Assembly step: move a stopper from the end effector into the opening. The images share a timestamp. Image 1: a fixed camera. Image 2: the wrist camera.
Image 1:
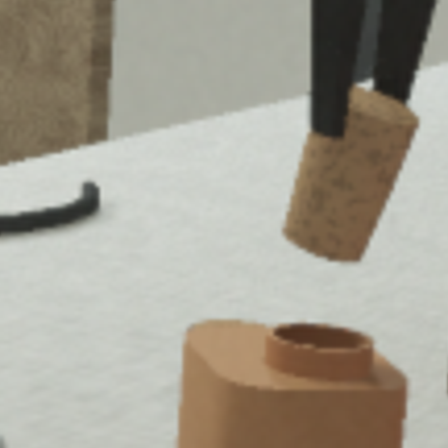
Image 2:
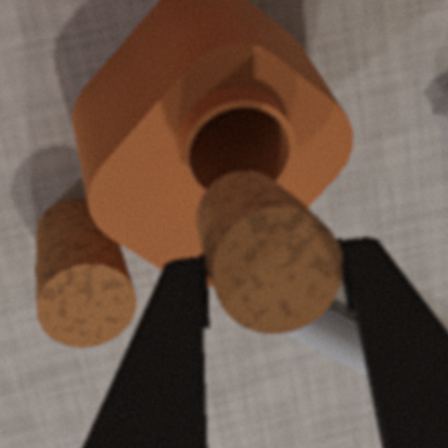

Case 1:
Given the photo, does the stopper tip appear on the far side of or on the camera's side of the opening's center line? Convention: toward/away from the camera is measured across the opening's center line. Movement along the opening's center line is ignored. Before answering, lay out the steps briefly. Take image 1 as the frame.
Image 1: tip at [322, 245], opening at [320, 336]
Image 2: tip at [243, 217], opening at [239, 153]
Let g be the gap along the axis, d the offset away from image 1's camera, and s the offset to the right in image 1
s ≈ -1.4 mm
In image 1 it looks 19.1 mm out along the axis: 0.97 g + 0.24 d = 19.1
In image 2 it looks -4.2 mm across the axis (right is positive): -0.99 d - 0.15 s = -4.2
Solving: g = 18.6 mm, d = 4.5 mm
Answer: Far side
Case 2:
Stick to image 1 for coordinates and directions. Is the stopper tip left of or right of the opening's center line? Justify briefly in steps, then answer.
Tip at [322, 245], opening at [320, 336]
Gap along the axis ≈ 18.5 mm
Pushed straight in, it lands at [314, 330]
Its miss has a component of 6.5 px left
Scale that way ≈ 4.71 px/mm
Offset = 6.5 / 4.71 = 1.4 mm
Answer: Left
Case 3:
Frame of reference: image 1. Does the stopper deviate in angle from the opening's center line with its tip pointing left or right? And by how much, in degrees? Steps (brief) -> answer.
Tip at [322, 245]
30 mm back along its center line: [368, 112]
If it were straight, that would be at [335, 101]
The difference has a component of 33.7 px right
At about 4.88 px/mm, that's 33.7 / 4.88 = 6.9 mm
Its back end leans asin(6.9 / 30) = 13° that way, so its tip points left
Answer: Left, 13°
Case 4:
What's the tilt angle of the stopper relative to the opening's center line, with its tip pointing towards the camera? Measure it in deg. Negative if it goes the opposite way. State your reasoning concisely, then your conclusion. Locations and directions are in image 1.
If it were straight, the stopper would be seen about 78° from end-on
It's seen about 73° from end-on
Its back end leans 78 - 73 = 5° towards the camera, so its tip points away from the camera
Answer: -5
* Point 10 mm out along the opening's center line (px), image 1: [325, 290]
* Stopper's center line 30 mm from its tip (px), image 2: [276, 267]
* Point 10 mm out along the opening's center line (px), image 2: [250, 177]
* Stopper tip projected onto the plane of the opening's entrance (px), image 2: [224, 170]
